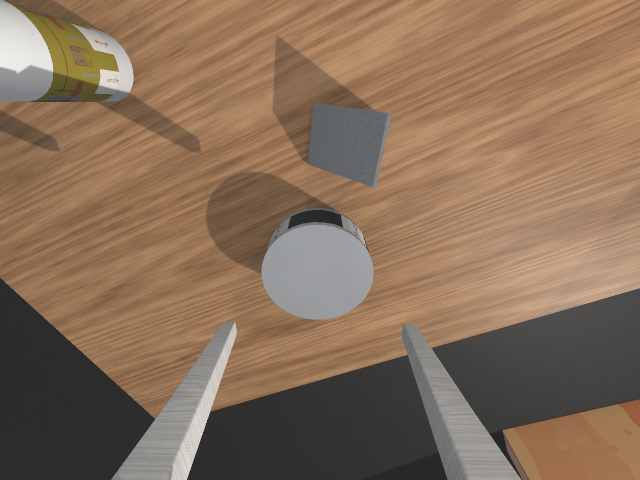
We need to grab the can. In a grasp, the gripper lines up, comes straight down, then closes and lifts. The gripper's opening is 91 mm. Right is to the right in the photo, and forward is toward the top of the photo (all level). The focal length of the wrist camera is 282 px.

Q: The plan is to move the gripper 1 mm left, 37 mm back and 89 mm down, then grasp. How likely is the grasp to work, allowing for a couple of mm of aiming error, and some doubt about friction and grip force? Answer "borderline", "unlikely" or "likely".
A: borderline

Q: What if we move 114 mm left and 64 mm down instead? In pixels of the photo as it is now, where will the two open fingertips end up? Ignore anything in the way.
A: [108, 266] and [229, 267]

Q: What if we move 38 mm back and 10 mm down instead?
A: [248, 360] and [390, 362]
